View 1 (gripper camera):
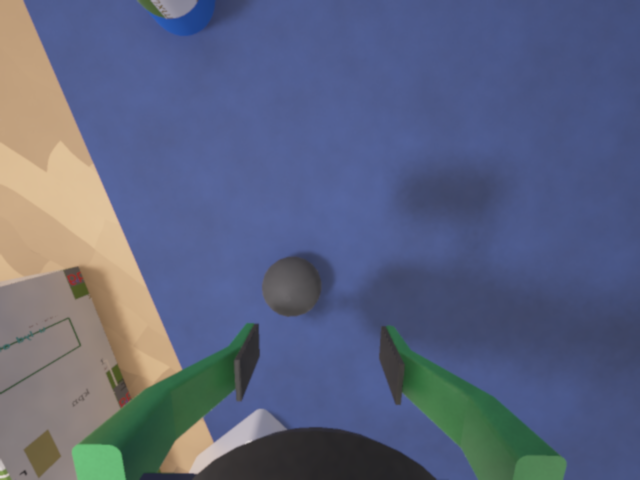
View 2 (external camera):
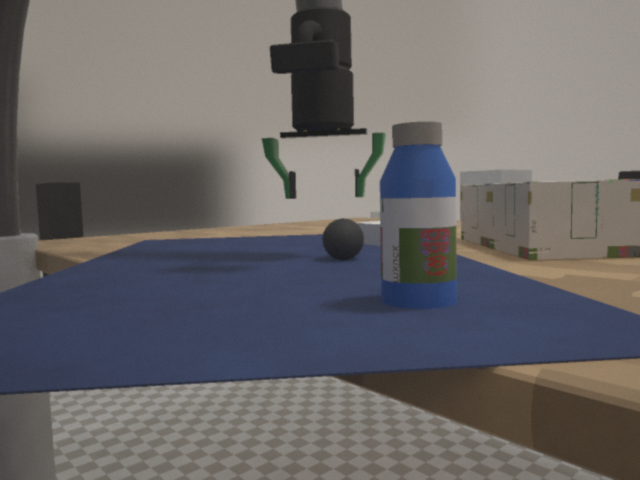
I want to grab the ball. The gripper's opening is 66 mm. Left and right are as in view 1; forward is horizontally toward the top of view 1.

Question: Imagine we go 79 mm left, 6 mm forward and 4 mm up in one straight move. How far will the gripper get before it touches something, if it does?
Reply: All the way
